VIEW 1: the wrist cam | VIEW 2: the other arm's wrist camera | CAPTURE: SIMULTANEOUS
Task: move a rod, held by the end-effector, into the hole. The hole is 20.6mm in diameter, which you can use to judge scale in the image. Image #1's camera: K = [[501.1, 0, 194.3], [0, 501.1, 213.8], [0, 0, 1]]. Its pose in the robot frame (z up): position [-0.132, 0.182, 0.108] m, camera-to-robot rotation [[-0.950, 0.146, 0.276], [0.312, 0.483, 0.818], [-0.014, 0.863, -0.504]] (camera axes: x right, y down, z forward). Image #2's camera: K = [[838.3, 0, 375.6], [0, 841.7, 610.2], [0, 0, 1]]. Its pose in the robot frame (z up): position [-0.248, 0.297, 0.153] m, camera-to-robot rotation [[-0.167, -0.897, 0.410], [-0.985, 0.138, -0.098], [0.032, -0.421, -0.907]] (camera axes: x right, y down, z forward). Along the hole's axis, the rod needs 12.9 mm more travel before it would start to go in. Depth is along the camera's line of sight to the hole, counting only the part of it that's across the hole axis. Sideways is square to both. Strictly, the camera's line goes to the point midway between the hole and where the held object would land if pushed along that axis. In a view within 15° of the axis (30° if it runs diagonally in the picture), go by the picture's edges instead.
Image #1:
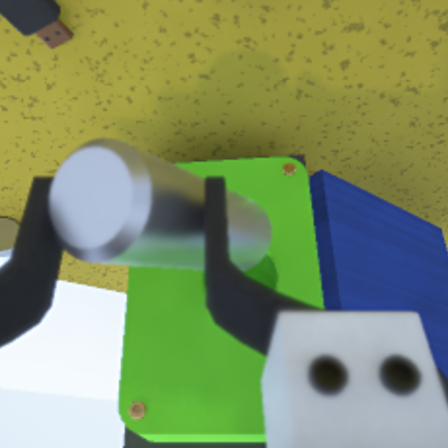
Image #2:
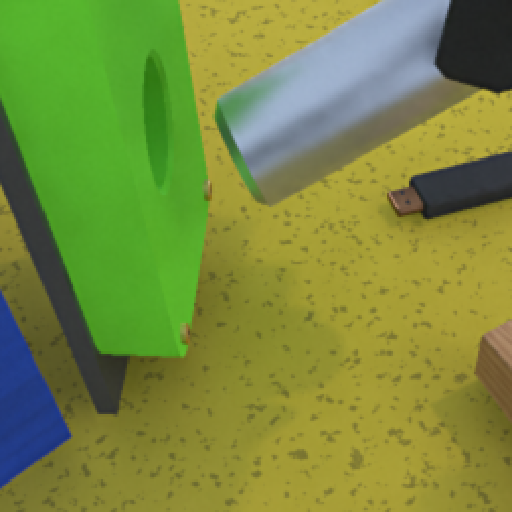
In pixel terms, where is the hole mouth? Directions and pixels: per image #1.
[240, 275]
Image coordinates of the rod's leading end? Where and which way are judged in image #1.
[238, 234]
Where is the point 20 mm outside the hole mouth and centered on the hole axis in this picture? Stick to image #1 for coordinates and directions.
[236, 242]
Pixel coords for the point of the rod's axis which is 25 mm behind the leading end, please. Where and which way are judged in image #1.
[196, 224]
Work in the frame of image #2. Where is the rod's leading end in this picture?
[235, 159]
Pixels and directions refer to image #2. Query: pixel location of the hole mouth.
[159, 124]
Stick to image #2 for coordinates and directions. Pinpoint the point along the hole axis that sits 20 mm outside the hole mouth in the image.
[271, 130]
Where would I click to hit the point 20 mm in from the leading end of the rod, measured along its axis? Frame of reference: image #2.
[332, 104]
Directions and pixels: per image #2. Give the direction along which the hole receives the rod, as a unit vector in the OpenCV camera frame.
[-1.00, -0.04, -0.02]
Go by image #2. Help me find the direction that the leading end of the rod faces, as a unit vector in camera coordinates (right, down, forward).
[-0.90, 0.41, 0.16]
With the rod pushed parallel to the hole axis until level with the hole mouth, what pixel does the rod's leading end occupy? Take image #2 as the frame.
[165, 156]
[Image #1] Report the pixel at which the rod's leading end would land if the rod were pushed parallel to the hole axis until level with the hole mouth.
[240, 255]
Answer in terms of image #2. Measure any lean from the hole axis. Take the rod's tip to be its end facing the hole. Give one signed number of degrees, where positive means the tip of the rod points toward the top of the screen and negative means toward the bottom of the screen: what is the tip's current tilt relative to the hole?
-28
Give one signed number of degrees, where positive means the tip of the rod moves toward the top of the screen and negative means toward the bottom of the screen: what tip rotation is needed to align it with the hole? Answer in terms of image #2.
28
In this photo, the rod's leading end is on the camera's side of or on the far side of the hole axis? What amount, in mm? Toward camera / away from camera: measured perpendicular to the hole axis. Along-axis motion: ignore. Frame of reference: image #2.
3.3 mm to the far side
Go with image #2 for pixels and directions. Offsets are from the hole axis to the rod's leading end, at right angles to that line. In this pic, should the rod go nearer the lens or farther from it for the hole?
Nearer
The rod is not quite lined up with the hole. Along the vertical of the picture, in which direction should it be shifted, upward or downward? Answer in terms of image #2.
Upward
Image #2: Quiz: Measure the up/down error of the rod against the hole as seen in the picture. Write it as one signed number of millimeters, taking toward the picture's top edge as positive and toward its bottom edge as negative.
-5.0 mm
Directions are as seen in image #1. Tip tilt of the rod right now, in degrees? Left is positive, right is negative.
-21°
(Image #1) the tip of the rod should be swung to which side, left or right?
left
